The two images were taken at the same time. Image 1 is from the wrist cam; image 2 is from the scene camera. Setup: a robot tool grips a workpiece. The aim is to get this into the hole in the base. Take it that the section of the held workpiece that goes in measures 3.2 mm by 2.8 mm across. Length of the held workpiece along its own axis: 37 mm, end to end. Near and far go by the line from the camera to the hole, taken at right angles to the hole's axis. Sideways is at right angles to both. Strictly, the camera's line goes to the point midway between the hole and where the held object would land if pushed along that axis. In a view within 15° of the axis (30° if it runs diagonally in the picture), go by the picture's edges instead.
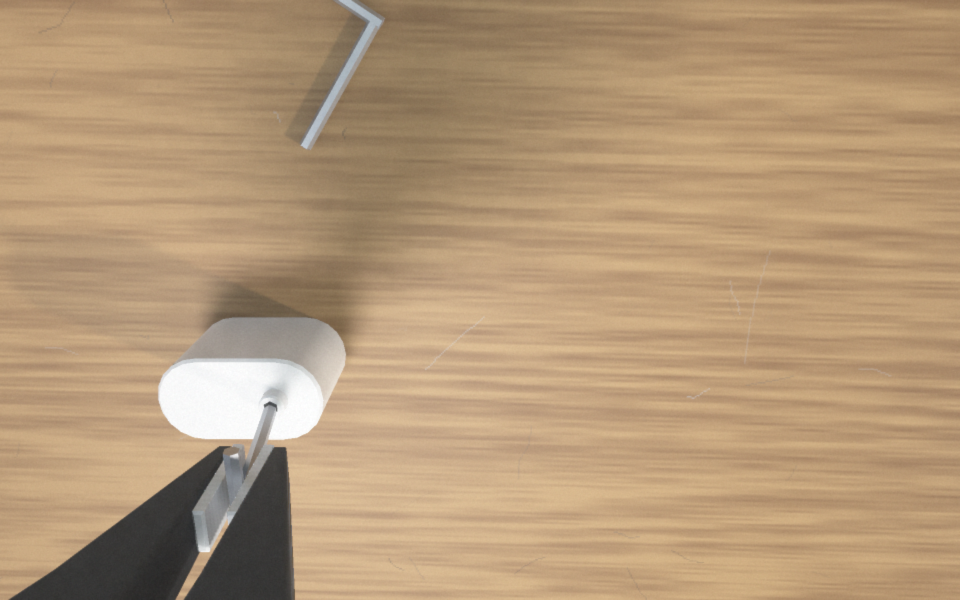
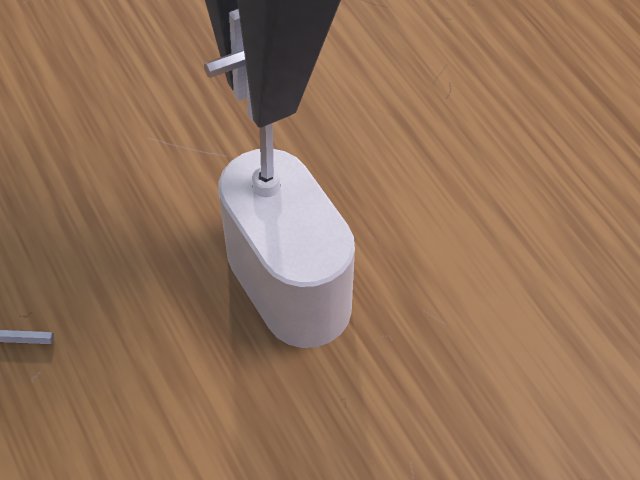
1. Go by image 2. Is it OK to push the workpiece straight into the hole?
No. Swing the workpiece's tail end 7 deg towards the camera, pivoting on its tip. Then push it straight in.
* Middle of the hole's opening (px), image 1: (270, 408)
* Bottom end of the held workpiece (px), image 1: (270, 410)
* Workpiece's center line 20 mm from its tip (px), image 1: (253, 459)
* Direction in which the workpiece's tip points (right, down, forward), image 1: [-0.07, -0.39, 0.92]
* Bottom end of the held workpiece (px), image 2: (267, 174)
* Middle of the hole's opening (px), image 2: (265, 175)
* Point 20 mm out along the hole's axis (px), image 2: (261, 118)
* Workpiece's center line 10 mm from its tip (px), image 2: (266, 142)
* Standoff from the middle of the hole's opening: 0.3 mm
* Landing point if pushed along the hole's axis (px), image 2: (267, 175)
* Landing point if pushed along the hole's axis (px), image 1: (270, 409)

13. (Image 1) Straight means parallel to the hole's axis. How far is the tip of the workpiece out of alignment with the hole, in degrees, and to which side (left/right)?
7 degrees, left

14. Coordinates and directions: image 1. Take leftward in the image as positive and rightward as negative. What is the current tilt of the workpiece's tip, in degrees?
7°
